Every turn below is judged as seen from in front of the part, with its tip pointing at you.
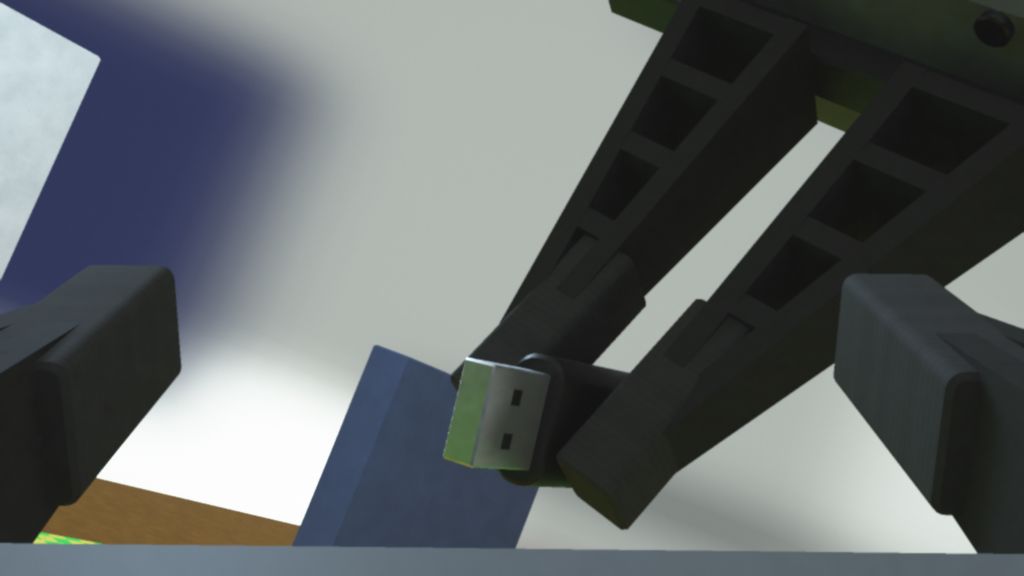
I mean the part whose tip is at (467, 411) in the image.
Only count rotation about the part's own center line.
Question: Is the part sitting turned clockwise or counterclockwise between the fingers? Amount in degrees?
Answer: Counterclockwise, 17°
